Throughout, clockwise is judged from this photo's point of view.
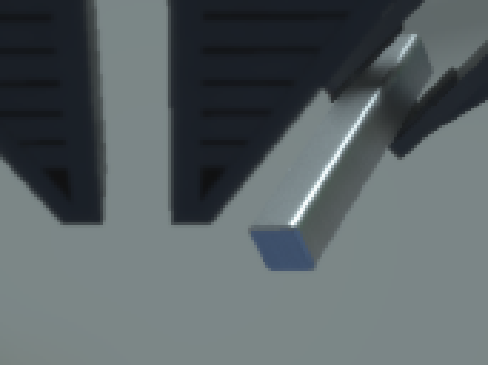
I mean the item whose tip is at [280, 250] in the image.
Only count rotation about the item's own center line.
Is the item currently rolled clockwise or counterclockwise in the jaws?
clockwise
